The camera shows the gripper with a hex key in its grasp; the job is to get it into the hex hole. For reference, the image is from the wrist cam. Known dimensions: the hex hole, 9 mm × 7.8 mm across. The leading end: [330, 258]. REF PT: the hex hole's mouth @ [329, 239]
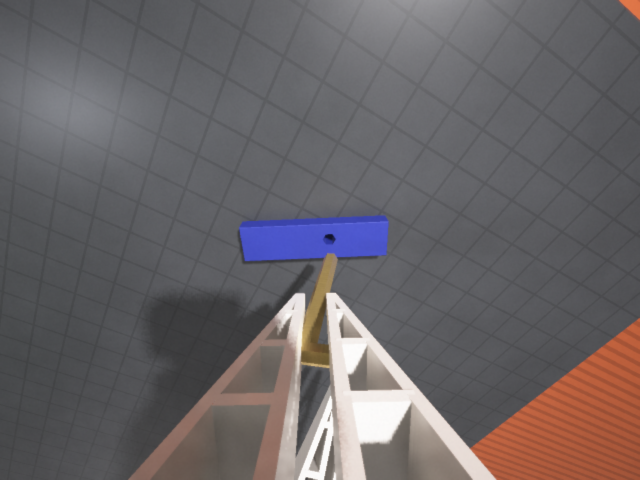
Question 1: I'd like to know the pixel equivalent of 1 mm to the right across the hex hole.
1.5
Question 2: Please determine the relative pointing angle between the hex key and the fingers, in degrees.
16.2
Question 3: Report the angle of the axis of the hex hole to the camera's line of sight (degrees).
26.0
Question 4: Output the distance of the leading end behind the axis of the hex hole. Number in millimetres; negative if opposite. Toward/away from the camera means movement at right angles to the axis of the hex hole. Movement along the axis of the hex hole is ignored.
+2.0
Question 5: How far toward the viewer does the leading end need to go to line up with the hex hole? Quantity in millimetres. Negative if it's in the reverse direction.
+2.0
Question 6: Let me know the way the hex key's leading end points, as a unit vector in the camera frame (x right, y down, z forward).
[0.17, -0.42, 0.89]
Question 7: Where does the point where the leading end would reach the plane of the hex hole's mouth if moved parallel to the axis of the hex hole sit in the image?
[329, 242]
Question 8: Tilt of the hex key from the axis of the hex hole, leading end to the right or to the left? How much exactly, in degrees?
10.4° right
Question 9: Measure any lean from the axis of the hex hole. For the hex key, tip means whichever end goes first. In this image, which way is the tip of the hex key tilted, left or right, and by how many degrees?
Right, 10.4 degrees
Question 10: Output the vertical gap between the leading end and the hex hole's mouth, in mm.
22.3
